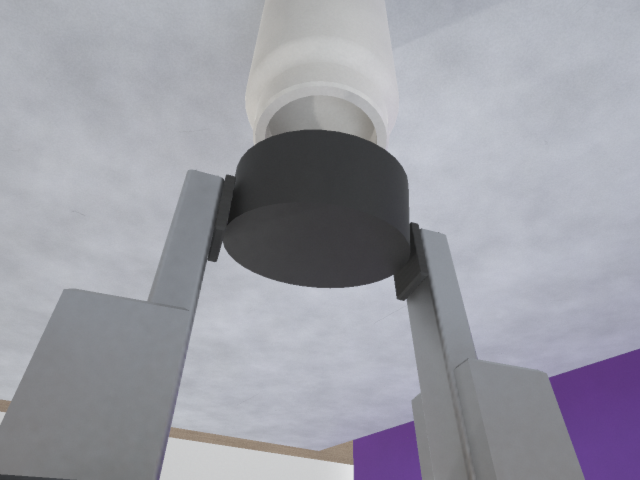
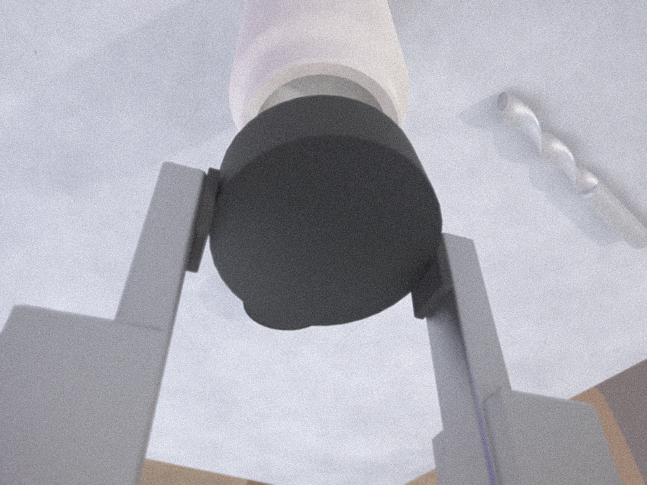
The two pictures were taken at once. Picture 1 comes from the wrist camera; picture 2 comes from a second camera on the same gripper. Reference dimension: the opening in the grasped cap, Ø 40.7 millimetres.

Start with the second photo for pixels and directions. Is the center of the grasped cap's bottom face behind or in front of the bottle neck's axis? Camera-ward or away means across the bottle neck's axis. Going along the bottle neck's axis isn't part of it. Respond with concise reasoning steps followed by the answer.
The second photo: leading end at (320, 192), bottle neck at (320, 136)
The first photo: leading end at (321, 188), bottle neck at (320, 143)
Let g be the gap along the axis, d the offset away from the second photo's camera, and s the offset to the right in the second photo
s ≈ -0.6 mm
In the second photo it looks 12.2 mm out along the axis: 0.55 g + 0.83 d = 12.2
In the first photo it looks 11.3 mm out along the axis: 0.64 g - 0.76 d + 0.04 s = 11.3
Solving: g = 19.7 mm, d = 1.7 mm
Answer: Behind
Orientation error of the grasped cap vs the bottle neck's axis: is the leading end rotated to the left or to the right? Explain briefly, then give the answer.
Leading end at (320, 192)
10 mm back along its center line: (323, 217)
If it were straight, that would be at (321, 223)
The difference has a component of 2.7 px to the right
At about 4.83 px/mm, that's 2.7 / 4.83 = 0.6 mm
Its tail end leans asin(0.6 / 10) = 3° that way, so its leading end points to the left
Answer: Left
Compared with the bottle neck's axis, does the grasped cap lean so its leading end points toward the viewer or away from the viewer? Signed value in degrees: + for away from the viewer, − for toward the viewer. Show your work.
Leading end at (320, 192)
10 mm back along its center line: (323, 217)
If it were straight, that would be at (321, 223)
The difference has a component of 5.6 px toward the viewer
At about 3.55 px/mm, that's 5.6 / 3.55 = 1.6 mm
Its tail end leans asin(1.6 / 10) = 9° that way, so its leading end points away from the viewer
Answer: 9
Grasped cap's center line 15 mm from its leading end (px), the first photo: (317, 238)
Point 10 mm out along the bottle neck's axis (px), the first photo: (320, 167)
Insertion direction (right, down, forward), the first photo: [0.02, -0.80, 0.61]
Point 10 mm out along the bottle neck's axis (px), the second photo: (321, 160)
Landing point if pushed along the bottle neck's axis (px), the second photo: (318, 142)
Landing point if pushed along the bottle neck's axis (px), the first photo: (322, 139)
